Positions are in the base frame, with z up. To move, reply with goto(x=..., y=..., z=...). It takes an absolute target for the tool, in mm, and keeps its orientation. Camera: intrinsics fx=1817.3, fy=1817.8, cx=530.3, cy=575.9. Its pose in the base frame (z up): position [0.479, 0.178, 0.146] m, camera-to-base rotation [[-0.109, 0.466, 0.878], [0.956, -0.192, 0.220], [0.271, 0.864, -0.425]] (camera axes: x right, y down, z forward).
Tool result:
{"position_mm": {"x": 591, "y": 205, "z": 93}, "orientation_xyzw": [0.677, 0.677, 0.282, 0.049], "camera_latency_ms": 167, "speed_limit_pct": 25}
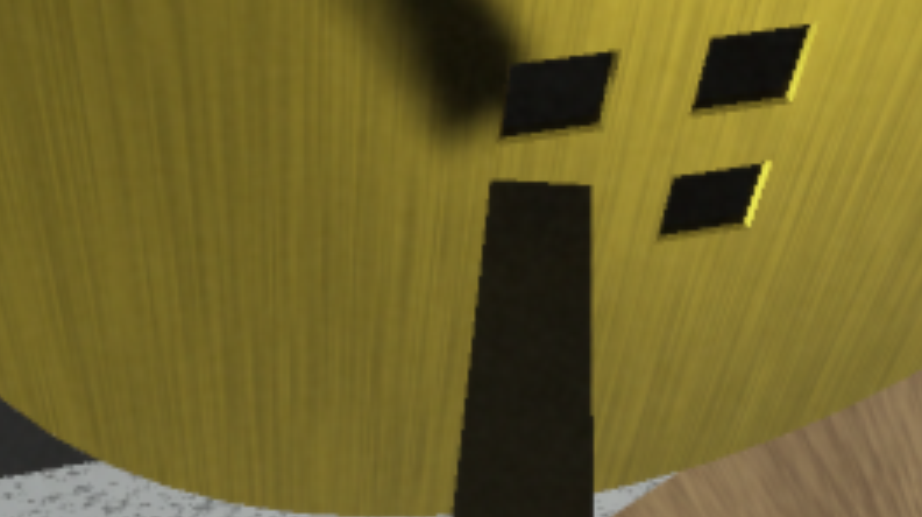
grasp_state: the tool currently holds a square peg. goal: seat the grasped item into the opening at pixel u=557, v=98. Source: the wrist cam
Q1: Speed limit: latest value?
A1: 25%
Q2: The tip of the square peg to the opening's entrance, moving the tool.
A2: goto(x=581, y=208, z=86)
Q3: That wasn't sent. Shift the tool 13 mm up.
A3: goto(x=591, y=205, z=106)
